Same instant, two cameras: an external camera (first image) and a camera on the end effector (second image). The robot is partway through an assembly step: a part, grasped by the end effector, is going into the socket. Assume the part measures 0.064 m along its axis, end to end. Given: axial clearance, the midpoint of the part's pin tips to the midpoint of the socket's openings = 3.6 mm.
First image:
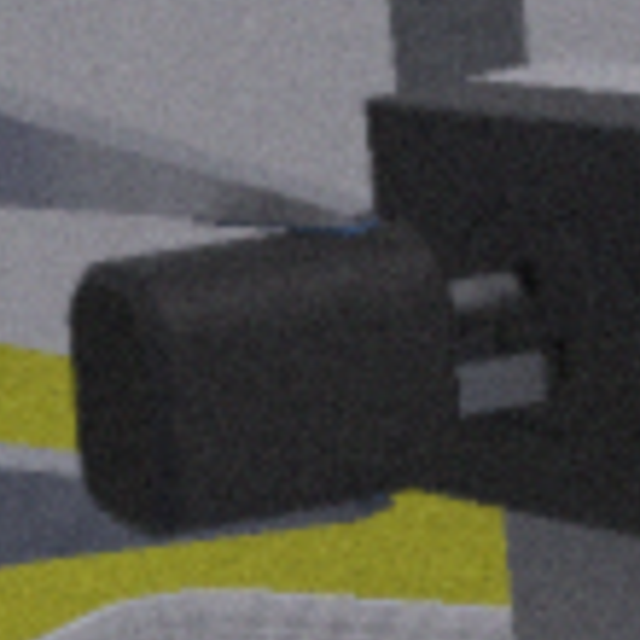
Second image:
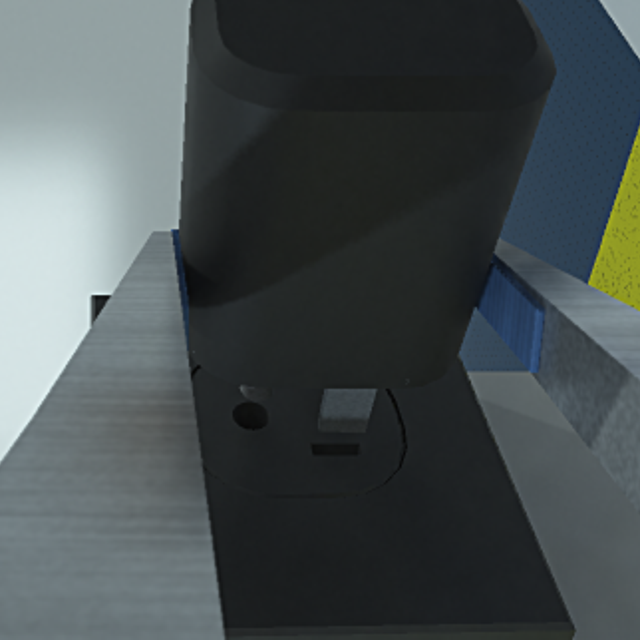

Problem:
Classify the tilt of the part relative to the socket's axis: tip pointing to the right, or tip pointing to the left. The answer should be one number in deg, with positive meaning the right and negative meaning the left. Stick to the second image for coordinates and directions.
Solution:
-2.0
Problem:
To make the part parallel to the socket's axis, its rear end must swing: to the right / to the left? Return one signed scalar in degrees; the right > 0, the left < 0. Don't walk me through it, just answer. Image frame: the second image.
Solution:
-2.0
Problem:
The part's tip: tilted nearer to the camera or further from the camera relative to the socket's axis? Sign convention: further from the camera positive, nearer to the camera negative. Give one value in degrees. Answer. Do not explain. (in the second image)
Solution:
7.8
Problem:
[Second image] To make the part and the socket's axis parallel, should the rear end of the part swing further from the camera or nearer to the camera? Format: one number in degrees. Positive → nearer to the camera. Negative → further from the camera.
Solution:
-7.8
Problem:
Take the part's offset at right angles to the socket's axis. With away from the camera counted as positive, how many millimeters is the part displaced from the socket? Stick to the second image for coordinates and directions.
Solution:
1.5 mm
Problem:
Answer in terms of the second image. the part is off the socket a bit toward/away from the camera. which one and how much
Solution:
away, 1.5 mm
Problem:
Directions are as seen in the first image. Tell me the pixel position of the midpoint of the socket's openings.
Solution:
(528, 320)
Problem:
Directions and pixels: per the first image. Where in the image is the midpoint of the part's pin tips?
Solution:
(515, 331)
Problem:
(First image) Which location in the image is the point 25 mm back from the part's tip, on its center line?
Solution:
(359, 358)
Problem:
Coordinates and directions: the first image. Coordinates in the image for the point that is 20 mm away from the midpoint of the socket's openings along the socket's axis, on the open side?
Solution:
(417, 344)
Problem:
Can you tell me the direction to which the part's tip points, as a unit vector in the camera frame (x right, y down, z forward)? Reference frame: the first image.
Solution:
[0.91, -0.07, 0.41]
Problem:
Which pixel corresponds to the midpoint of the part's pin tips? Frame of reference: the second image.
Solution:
(297, 390)
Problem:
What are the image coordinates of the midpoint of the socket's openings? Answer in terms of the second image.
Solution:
(291, 415)
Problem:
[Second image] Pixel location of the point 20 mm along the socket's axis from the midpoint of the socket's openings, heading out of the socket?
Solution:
(305, 309)
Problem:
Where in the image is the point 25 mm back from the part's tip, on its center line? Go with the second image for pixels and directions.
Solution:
(320, 270)
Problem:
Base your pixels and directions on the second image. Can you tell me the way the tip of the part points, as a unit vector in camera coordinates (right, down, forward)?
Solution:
[0.01, 0.75, 0.66]
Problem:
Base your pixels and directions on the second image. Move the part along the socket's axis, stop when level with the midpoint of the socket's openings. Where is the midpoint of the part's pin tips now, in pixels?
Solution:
(295, 408)
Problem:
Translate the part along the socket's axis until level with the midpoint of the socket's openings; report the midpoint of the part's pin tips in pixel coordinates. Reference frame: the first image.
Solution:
(534, 326)
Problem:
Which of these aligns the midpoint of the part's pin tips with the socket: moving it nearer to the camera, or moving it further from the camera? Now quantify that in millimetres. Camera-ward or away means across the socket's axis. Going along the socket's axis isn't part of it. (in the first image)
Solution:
Further, 1.1 mm
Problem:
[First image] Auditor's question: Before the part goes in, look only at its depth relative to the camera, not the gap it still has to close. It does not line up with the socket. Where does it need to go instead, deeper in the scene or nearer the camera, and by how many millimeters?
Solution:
Deeper in the scene, 1.1 mm
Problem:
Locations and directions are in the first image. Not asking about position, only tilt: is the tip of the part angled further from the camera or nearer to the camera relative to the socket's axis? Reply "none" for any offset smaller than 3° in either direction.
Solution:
Nearer
